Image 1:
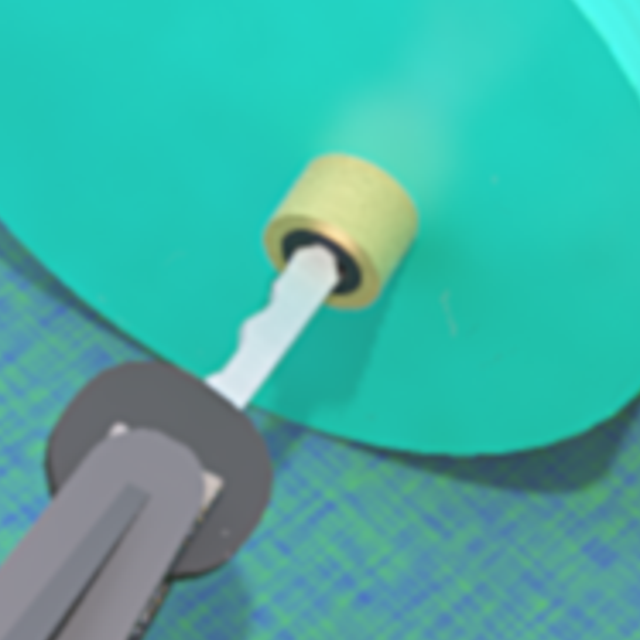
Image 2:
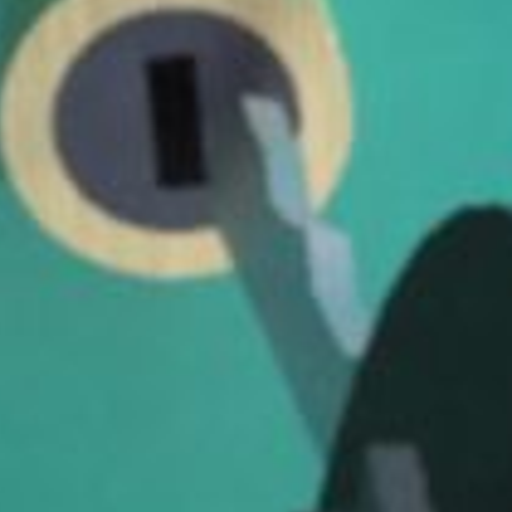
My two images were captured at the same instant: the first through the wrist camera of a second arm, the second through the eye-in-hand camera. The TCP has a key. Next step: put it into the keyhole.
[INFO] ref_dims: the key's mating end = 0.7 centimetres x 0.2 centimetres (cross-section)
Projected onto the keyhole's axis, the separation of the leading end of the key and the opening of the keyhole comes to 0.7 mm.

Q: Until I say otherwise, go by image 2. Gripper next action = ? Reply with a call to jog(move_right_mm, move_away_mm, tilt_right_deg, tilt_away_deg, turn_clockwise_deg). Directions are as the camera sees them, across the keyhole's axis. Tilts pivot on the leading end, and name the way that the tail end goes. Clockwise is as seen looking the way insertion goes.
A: jog(-2.8, -0.7, -7, 0, -20)
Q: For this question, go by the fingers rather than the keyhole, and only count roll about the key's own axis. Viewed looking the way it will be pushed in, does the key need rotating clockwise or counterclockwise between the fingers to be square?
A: counterclockwise
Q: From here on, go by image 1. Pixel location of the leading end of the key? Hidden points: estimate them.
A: (323, 254)
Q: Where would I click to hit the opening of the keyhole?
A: (321, 262)
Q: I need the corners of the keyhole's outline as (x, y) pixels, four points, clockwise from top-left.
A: (297, 245), (346, 266), (345, 278), (296, 257)
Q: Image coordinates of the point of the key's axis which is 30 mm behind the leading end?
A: (216, 395)
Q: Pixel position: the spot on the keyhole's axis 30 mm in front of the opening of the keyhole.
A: (216, 420)
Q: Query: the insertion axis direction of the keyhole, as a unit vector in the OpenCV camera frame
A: [0.46, -0.73, 0.50]
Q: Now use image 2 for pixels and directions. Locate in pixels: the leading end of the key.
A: (233, 132)
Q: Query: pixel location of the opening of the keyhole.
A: (176, 122)
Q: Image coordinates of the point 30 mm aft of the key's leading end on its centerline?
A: (375, 411)
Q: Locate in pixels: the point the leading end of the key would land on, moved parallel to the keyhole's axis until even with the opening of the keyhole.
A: (232, 126)
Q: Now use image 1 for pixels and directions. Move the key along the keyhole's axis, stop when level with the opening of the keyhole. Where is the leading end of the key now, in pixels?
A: (326, 251)
